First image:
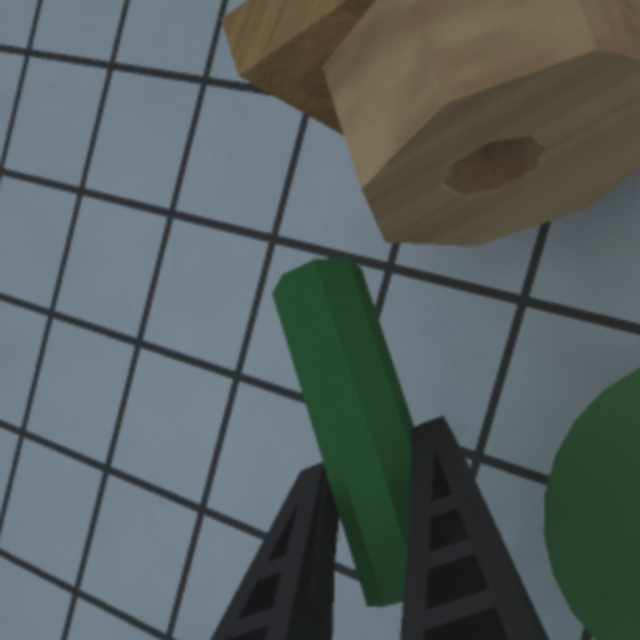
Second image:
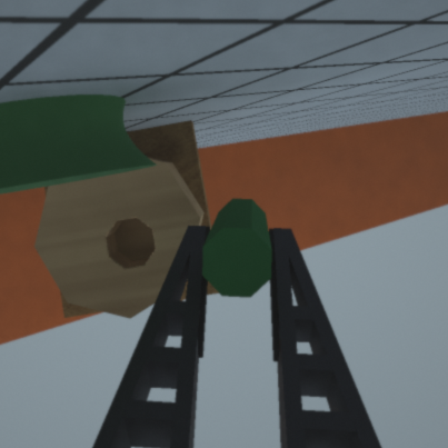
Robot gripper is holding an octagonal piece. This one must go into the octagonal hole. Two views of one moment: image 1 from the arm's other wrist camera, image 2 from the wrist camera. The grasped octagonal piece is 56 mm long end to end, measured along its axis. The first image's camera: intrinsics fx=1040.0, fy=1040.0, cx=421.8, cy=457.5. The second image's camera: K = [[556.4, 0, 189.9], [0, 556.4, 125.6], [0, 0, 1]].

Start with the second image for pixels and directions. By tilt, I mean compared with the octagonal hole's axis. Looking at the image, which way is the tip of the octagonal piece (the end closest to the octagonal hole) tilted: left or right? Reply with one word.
right

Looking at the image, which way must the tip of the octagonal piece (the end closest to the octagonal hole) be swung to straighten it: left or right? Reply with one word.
left

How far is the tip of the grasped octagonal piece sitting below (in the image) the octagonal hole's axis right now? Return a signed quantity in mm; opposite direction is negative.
-7.2

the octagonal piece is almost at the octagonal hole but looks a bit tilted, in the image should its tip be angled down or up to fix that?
its tip should be angled down.

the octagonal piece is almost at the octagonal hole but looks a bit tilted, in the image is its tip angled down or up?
its tip is angled up.
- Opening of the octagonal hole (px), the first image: (494, 168)
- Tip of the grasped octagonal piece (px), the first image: (317, 281)
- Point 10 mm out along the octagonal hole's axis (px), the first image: (514, 225)
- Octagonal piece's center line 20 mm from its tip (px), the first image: (350, 386)
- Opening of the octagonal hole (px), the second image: (130, 243)
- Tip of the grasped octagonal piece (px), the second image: (241, 222)
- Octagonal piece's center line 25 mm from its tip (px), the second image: (240, 236)
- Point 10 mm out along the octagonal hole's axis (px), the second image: (124, 247)
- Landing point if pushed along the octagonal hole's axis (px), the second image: (241, 221)
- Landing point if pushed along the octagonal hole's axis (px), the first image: (314, 271)
